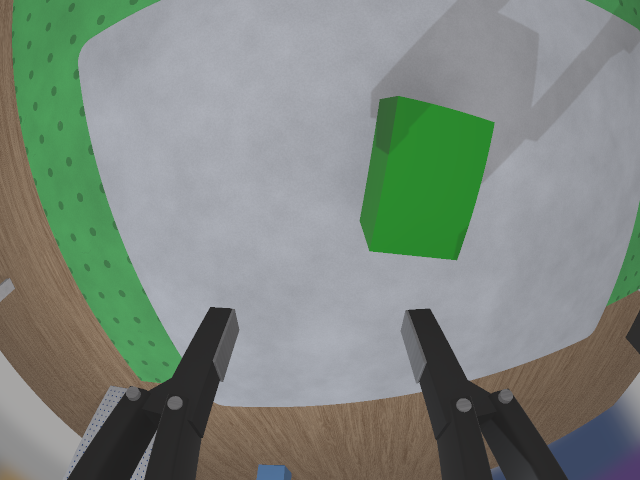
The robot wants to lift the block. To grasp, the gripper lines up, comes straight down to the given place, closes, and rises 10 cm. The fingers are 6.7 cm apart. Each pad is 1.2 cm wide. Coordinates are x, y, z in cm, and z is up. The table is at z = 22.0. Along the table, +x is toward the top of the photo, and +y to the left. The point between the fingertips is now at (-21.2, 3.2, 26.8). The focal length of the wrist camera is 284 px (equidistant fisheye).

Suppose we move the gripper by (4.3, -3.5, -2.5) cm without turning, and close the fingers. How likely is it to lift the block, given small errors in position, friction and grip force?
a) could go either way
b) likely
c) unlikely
b

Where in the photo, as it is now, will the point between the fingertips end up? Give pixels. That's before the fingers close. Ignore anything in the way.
(404, 199)

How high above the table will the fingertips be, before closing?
2.3 cm

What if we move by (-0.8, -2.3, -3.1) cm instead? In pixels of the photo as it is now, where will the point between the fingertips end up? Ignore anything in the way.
(365, 292)

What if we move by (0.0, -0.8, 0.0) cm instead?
(339, 322)

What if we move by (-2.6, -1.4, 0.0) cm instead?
(350, 364)
